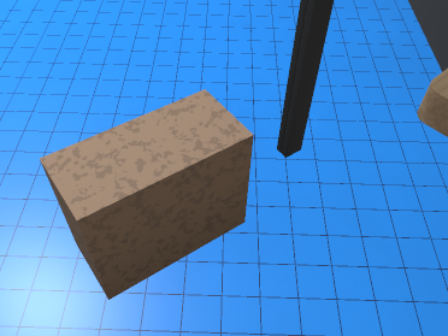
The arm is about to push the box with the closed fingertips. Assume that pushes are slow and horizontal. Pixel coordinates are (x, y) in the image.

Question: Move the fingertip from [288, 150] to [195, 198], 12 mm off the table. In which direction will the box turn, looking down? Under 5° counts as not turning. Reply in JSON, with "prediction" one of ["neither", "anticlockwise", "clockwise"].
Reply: {"prediction": "neither"}
